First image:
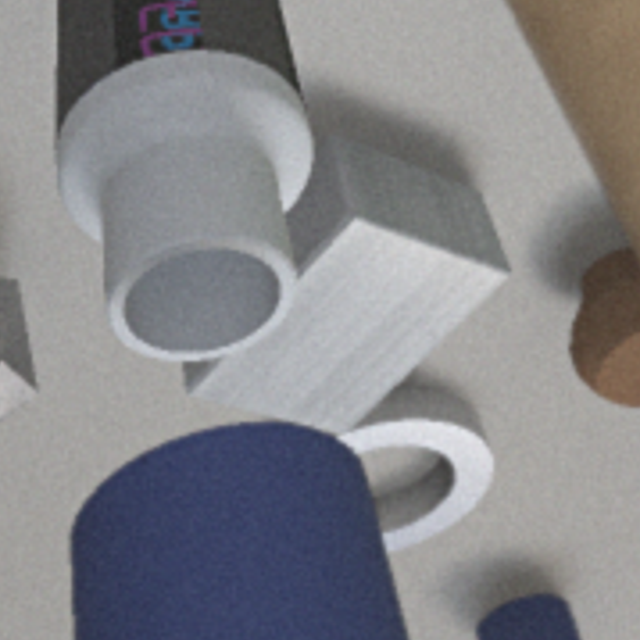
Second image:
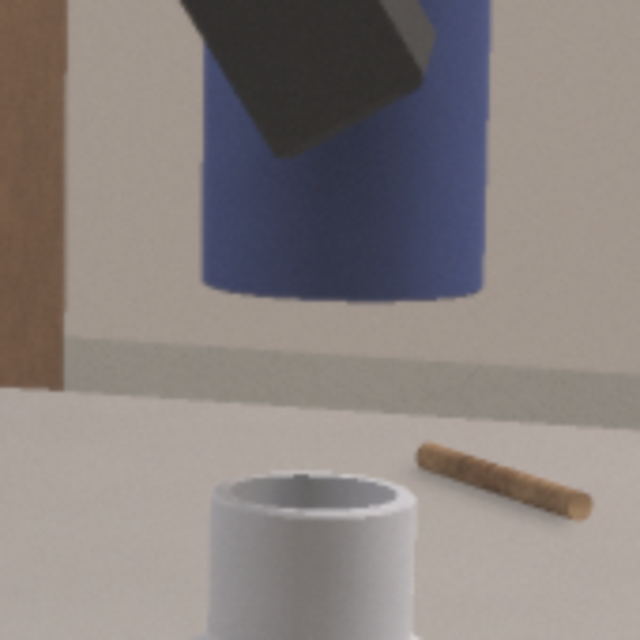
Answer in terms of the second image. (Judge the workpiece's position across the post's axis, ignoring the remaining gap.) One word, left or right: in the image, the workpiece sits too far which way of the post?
right

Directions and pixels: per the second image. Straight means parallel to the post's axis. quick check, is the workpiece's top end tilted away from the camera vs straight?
yes
